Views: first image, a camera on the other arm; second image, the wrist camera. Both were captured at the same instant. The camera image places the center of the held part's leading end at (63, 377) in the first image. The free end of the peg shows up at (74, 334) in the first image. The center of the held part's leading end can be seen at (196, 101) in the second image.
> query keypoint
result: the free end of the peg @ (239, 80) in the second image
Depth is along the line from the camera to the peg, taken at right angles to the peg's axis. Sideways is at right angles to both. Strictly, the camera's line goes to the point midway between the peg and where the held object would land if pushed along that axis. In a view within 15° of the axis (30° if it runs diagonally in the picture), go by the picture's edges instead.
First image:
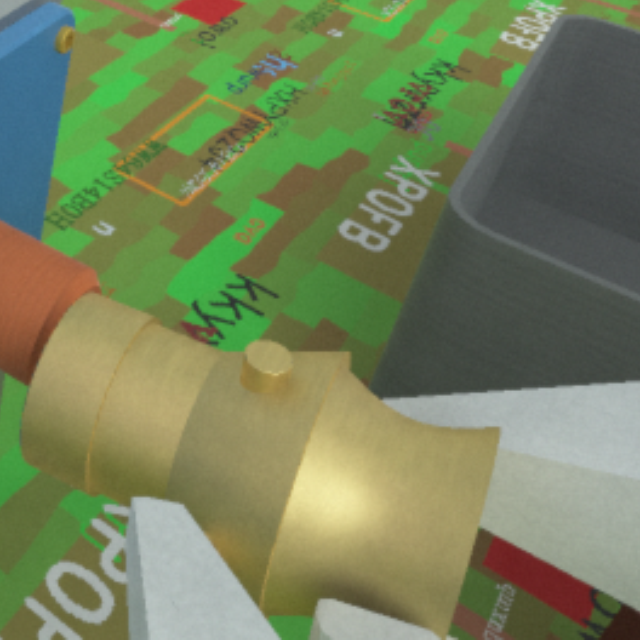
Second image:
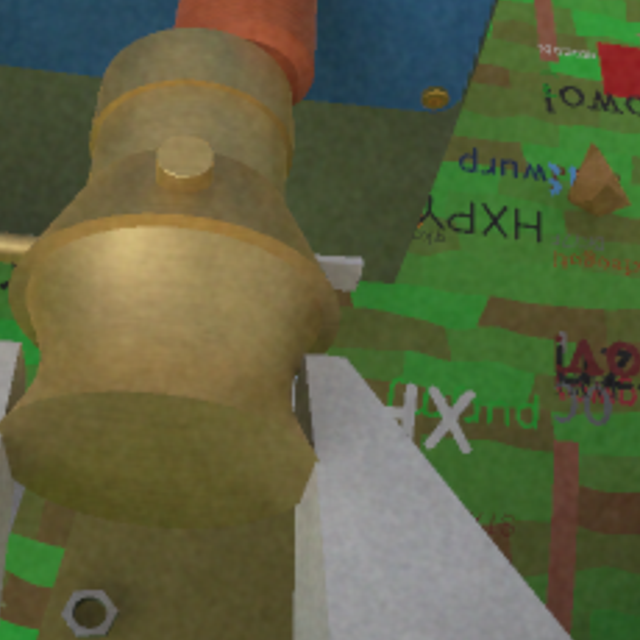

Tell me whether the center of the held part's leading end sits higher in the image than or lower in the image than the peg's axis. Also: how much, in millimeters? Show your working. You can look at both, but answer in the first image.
Leading end at (63, 377), peg at (74, 334)
Gap along the axis ≈ 1.8 mm
Pushed straight on, it lands at (52, 371)
Its miss has a component of 42.3 px down in the image
Scale that way ≈ 6.64 px/mm
Offset = 42.3 / 6.64 = 6.4 mm
Final answer: 6.4 mm lower
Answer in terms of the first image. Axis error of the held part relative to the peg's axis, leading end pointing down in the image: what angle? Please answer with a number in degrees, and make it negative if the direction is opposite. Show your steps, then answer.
Leading end at (63, 377)
50 mm back along its center line: (412, 535)
If it were straight, that would be at (398, 574)
The difference has a component of 41.6 px up in the image
At about 8.05 px/mm, that's 41.6 / 8.05 = 5.2 mm
Its back end leans asin(5.2 / 50) = 6° that way, so its leading end points down in the image
Final answer: +6
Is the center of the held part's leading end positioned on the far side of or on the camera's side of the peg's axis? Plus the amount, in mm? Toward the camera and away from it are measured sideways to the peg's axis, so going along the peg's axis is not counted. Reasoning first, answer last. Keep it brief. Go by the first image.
The first image: leading end at (63, 377), peg at (74, 334)
The second image: leading end at (196, 101), peg at (239, 80)
Let g be the gap along the axis, d the offset away from the first image's camera, and s the offset downward in the first image
s ≈ 6.4 mm
In the first image it looks 1.3 mm out along the axis: 0.96 g + 0.27 d - 0.01 s = 1.3
In the second image it looks -5.7 mm across the axis (right is positive): 0.68 d - 0.73 s = -5.7
Solving: g = 1.8 mm, d = -1.5 mm
Final answer: 1.5 mm to the camera's side
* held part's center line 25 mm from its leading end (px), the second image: (181, 240)
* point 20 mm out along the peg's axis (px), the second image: (224, 198)
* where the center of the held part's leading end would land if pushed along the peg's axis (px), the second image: (197, 91)
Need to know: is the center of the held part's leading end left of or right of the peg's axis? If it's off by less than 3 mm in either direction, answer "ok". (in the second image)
left
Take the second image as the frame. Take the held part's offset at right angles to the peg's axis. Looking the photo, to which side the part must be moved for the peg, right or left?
Right
